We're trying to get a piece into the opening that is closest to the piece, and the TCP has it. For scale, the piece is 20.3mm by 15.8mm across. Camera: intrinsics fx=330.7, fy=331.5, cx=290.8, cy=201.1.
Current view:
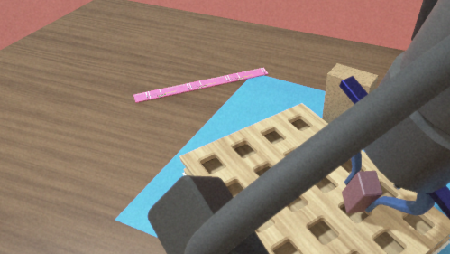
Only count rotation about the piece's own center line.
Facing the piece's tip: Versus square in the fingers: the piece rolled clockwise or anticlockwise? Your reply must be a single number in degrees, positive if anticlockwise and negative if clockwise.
25
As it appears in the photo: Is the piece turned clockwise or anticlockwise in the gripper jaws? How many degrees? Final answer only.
Clockwise, 25°
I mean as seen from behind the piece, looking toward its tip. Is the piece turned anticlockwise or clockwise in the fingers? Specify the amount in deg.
Clockwise, 25°
